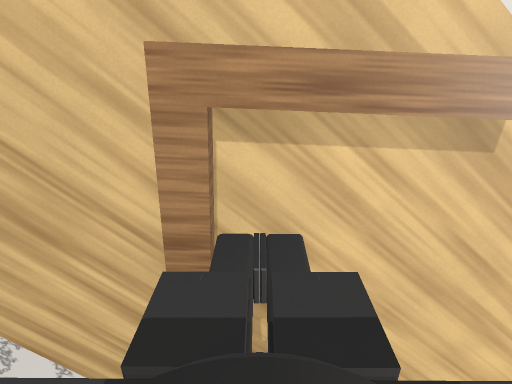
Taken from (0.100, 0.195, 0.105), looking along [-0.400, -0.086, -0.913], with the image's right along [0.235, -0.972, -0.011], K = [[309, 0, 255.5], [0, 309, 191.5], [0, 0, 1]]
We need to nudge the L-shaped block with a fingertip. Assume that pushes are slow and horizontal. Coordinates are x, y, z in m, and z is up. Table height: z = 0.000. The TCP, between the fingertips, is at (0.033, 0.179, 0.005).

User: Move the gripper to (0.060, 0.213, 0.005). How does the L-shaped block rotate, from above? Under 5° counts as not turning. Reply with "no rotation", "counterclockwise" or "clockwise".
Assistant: clockwise
